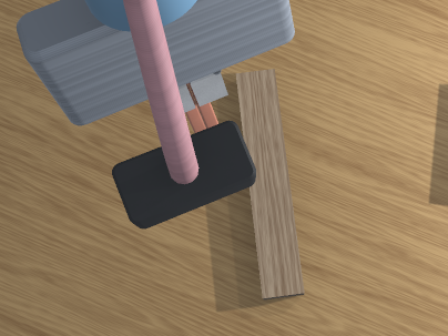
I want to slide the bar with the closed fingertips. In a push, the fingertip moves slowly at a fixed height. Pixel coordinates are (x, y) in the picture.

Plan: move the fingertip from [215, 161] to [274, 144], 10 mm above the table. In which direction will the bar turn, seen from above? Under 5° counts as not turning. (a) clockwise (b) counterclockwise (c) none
a
